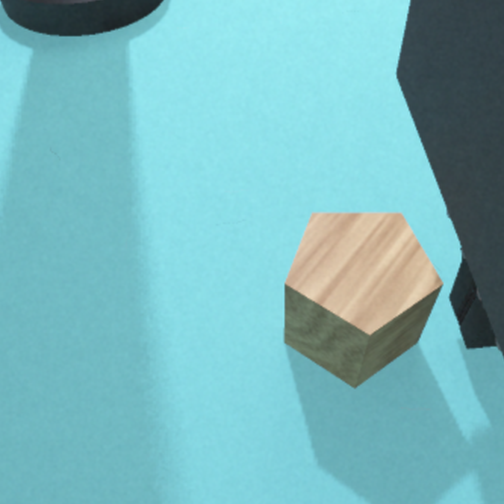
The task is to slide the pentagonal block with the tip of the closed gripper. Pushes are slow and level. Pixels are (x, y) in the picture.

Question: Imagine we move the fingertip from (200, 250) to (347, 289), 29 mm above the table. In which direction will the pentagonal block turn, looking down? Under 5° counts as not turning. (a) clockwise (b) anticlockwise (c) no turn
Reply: b
